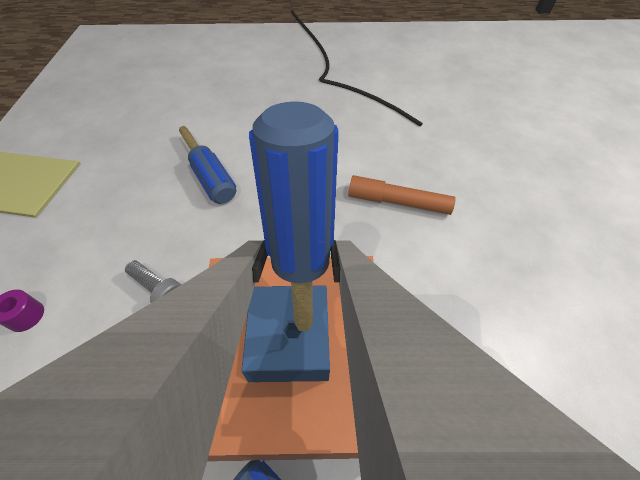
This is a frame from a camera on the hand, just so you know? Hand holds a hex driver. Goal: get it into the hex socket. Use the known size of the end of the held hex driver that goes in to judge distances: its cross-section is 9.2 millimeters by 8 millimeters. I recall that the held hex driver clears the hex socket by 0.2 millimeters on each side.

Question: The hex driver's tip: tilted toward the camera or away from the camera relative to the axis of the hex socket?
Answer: Toward

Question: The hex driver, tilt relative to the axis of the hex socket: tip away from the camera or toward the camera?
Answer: Toward

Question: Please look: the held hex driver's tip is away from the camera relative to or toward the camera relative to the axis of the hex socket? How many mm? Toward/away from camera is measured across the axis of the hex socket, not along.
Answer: Toward, 3.0 mm

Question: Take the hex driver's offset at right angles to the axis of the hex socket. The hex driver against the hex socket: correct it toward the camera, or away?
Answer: away
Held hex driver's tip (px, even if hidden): [303, 324]
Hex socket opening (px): [292, 329]
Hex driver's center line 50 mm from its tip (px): [300, 257]
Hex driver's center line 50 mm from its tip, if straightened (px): [300, 274]
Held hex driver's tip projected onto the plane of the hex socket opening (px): [304, 333]
